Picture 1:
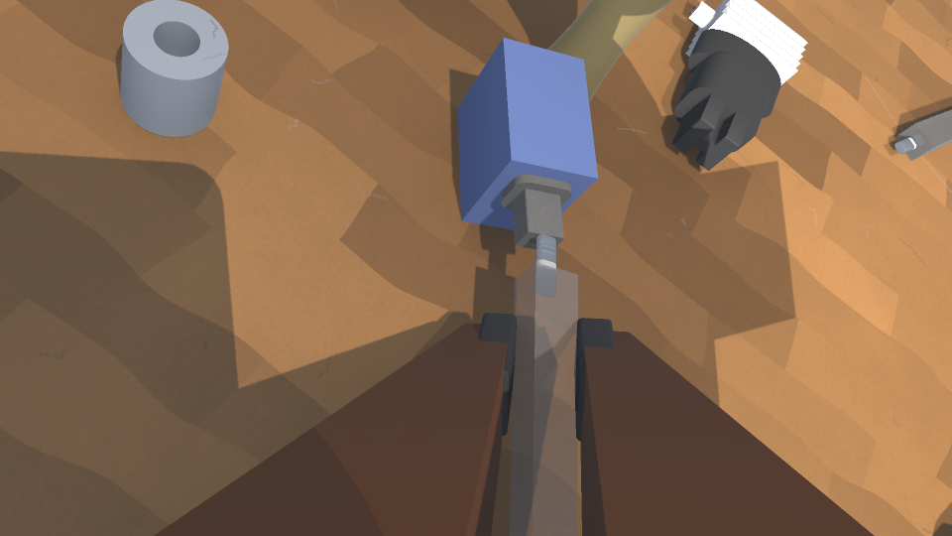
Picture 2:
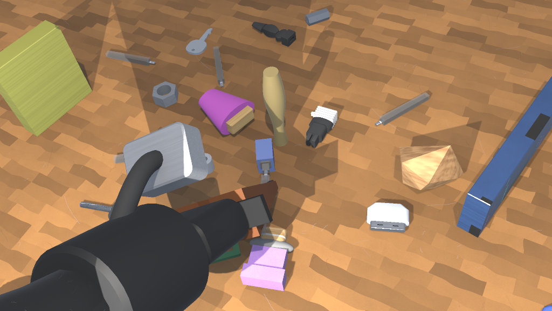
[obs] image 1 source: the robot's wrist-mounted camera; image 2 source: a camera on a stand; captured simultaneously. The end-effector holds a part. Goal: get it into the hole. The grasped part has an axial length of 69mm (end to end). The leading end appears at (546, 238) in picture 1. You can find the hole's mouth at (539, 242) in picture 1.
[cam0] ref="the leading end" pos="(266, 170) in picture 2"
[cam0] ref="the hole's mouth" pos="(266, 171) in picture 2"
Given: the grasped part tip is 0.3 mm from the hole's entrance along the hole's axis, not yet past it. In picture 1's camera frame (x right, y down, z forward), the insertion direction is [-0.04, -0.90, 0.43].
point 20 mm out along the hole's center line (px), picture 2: (267, 188)

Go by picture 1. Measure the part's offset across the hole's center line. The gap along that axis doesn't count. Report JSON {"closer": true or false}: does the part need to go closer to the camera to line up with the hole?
{"closer": false}

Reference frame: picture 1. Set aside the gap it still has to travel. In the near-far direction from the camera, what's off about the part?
It's too near the camera.

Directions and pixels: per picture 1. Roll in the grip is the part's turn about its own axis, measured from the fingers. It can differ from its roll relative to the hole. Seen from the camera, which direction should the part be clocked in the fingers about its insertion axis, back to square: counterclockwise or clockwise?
counterclockwise

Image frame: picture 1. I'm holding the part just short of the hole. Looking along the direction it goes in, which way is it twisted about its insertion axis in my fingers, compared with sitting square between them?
Clockwise

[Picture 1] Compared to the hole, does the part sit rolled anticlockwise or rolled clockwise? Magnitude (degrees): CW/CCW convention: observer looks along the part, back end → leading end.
clockwise, 3°

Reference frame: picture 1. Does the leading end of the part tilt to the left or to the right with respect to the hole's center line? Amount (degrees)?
right, 5°

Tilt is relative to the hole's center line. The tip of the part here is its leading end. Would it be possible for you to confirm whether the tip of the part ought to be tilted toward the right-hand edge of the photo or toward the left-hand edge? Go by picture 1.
It ought to be tilted toward the left-hand edge.
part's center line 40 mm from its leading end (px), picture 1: (543, 477)
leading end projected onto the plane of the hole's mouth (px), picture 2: (266, 170)
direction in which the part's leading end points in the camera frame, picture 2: [0.05, -0.77, 0.64]
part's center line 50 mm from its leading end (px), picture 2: (262, 214)
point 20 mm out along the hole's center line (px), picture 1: (548, 354)

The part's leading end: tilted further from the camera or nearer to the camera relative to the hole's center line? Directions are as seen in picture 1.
further
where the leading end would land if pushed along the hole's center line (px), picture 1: (546, 237)

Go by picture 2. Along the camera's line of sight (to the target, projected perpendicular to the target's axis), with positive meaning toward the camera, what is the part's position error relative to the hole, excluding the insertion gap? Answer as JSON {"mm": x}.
{"mm": 2.0}

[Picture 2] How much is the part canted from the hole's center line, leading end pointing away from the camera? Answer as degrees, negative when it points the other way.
1

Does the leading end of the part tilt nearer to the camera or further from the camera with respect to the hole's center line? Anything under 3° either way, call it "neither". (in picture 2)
neither
